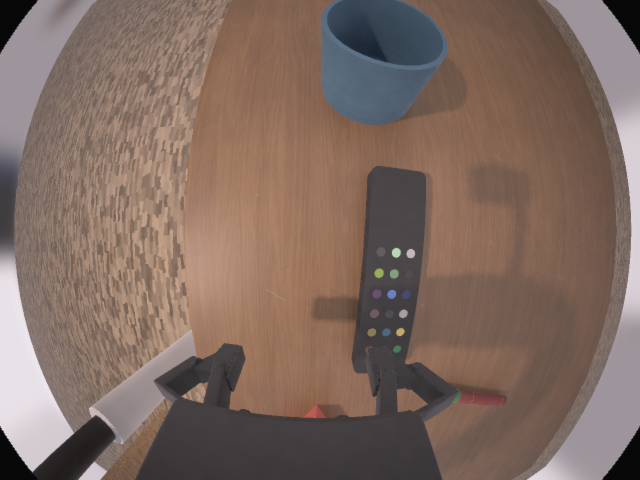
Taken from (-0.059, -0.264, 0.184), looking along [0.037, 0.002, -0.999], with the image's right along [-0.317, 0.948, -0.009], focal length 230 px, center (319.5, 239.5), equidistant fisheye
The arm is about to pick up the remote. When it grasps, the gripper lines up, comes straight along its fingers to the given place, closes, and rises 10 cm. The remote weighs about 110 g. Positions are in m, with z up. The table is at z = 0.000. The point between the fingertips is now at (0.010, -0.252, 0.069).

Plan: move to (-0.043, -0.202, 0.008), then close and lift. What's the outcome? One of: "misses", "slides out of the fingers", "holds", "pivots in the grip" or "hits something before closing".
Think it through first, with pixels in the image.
Open fingertips: (346, 276) and (428, 273)
Their height above the table: 0.008 m
Way in: clear.
The fingers overlap it by 0.011 m from their tips.
Width at the pads: 0.045 m
Once gripped, the pads press on it head-on.
Weight: about 110 g
Center of mass: (390, 276)
The pads can hold that.
Answer: holds

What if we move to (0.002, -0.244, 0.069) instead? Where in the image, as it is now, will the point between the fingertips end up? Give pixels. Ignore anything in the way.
(322, 349)

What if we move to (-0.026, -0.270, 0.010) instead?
(301, 269)

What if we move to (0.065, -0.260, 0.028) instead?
(277, 379)

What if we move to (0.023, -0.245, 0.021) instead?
(311, 340)
